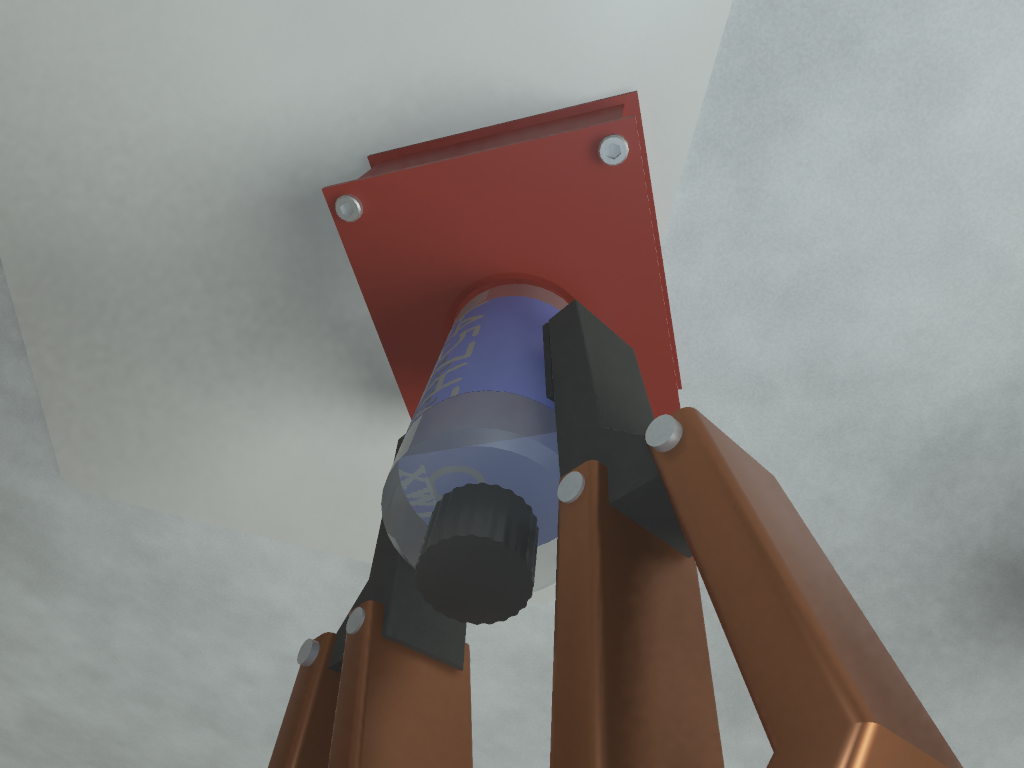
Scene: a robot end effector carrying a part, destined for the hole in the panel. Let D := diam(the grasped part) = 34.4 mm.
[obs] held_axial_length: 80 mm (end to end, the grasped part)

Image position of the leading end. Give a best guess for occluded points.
(519, 347)

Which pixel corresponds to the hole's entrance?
(517, 344)

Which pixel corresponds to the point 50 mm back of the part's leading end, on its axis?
(497, 462)

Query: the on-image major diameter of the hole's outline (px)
138 px

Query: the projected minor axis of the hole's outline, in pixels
120 px

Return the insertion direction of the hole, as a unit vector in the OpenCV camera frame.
[0.17, -0.52, 0.83]

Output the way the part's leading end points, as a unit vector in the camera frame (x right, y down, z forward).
[0.09, -0.47, 0.88]

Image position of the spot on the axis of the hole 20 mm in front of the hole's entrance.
(503, 385)

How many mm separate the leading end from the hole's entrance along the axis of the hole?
6.7 mm

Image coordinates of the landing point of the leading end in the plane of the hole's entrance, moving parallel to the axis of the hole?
(523, 334)

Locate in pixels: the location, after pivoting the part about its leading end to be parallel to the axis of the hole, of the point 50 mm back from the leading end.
(477, 476)

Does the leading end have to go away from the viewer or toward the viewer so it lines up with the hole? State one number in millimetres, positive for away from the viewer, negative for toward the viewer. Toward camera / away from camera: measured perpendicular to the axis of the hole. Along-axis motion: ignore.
+3.3

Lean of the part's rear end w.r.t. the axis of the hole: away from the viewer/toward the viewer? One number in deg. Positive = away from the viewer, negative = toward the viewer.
-5

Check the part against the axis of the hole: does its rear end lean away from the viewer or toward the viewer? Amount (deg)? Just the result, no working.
toward, 5°

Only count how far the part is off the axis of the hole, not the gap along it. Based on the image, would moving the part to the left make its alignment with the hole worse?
No

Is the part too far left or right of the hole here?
right

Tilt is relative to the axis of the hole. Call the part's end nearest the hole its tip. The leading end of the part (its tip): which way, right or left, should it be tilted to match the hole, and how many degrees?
Right, 3°
